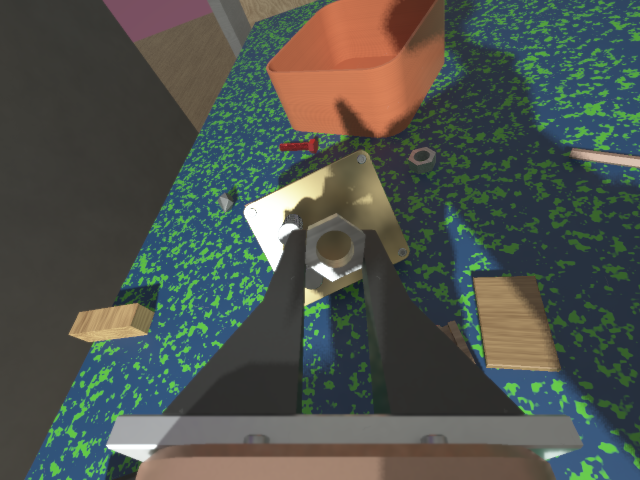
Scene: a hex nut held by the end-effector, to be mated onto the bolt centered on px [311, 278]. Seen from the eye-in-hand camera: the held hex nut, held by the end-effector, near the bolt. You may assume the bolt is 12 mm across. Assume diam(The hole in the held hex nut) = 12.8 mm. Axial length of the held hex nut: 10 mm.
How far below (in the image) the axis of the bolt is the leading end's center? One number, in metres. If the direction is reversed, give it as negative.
-0.0255
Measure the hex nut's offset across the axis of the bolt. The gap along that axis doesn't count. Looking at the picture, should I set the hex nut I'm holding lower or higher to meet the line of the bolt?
lower
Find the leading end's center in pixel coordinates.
(333,243)
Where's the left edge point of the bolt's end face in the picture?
(300,278)
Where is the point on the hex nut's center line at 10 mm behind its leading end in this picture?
(334,249)
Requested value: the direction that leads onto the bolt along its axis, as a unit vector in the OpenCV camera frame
[-0.04, -0.18, 0.98]
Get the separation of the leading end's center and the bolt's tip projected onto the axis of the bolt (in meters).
0.0388 m
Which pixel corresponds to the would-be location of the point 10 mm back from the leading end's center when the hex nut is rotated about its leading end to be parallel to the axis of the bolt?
(336,249)
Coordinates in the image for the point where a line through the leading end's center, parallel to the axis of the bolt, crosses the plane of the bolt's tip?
(326,227)
